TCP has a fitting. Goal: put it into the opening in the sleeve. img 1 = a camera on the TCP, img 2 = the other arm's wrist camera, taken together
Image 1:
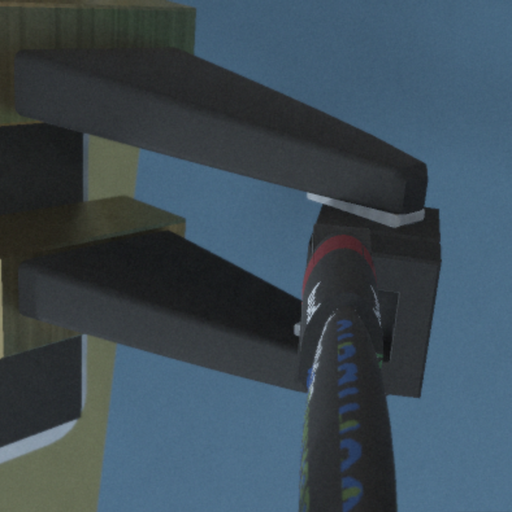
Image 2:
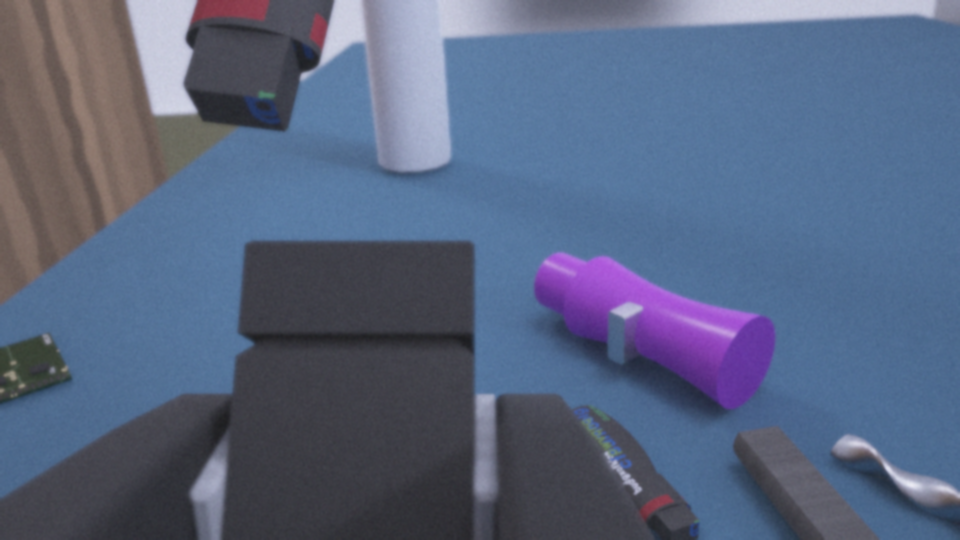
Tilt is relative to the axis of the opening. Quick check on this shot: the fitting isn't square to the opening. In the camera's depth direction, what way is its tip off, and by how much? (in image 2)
Toward the camera, 4°

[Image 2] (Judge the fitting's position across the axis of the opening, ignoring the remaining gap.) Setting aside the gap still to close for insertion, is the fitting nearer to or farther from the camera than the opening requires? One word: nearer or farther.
nearer

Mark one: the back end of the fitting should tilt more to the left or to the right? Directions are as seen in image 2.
left

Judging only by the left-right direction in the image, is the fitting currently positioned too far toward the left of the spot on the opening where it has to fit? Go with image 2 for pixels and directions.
Yes
